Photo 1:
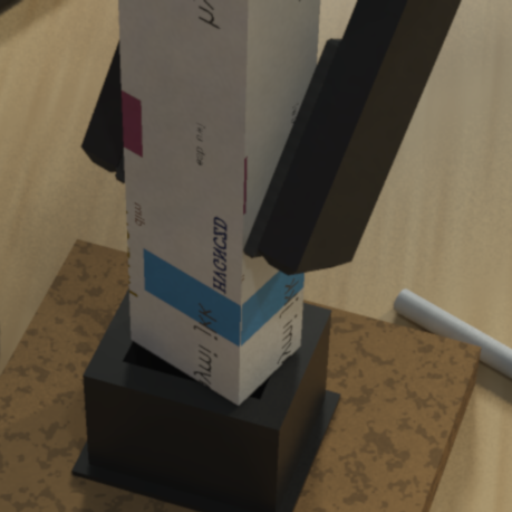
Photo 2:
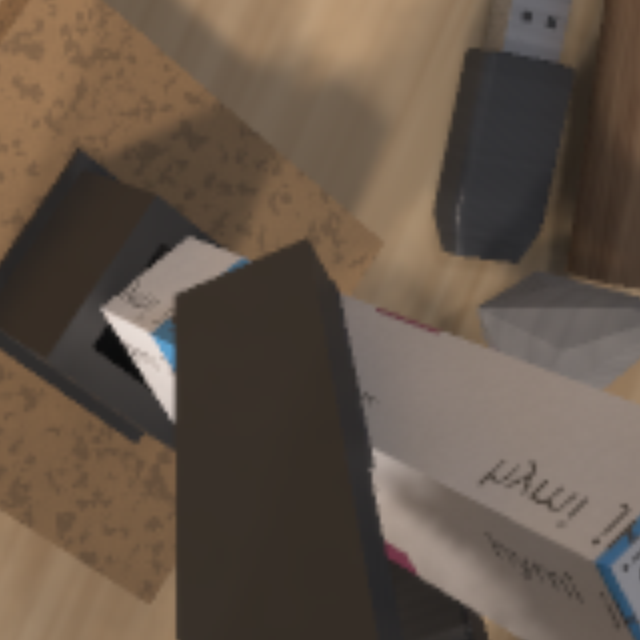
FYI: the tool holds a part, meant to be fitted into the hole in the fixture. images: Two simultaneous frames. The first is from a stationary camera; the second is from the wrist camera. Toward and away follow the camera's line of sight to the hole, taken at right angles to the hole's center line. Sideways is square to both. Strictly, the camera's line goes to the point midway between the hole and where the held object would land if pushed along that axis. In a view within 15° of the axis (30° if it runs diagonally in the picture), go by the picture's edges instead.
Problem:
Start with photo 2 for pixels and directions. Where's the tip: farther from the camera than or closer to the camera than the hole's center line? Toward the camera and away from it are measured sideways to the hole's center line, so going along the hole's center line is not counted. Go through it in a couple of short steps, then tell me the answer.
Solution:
Photo 2: tip at (180, 331), hole at (184, 338)
Photo 1: tip at (215, 344), hole at (209, 342)
Let g be the gap along the axis, d the offset away from photo 2's camera, and s the offset downward in photo 2
s ≈ -0.5 mm
In photo 2 it looks -0.8 mm out along the axis: 0.56 g + 0.83 d = -0.8
In photo 1 it looks 1.0 mm across the axis (right is positive): -0.98 d + 0.18 s = 1.0
Solving: g = 0.2 mm, d = -1.1 mm
Answer: Closer
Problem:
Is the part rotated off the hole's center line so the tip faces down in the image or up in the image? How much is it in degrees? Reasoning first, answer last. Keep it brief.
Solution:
Tip at (180, 331)
50 mm back along its center line: (441, 460)
If it were straight, that would be at (441, 460)
The difference has a component of 0.0 px up in the image
At about 10.41 px/mm, that's 0.0 / 10.41 = 0.0 mm
Its back end leans asin(0.0 / 50) = 0° that way
Answer: 0°
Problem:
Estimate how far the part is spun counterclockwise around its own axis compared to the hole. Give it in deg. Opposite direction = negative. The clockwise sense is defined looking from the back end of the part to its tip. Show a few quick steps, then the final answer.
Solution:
Across its tip, its midline runs from (140, 365) to (219, 299)
Matched to the hole, that would run from (150, 376) to (209, 287)
So it's rolled about 19° clockwise
Answer: -19
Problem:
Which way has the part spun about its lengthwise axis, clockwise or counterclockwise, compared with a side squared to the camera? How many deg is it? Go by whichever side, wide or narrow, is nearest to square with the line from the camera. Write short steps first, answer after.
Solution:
Across its tip, its midline runs from (140, 365) to (219, 299)
Square to the camera, that would run from (157, 380) to (203, 283)
So it's rolled about 28° clockwise
Answer: Clockwise, 28°
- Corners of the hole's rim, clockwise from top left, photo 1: (160, 286), (294, 323), (260, 399), (122, 361)
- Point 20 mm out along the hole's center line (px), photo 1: (209, 246)
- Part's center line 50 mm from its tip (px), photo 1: (218, 84)
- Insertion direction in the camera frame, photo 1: [-0.03, 0.63, 0.77]
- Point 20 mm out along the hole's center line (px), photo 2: (272, 382)
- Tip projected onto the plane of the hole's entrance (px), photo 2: (179, 331)
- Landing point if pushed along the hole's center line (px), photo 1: (215, 345)
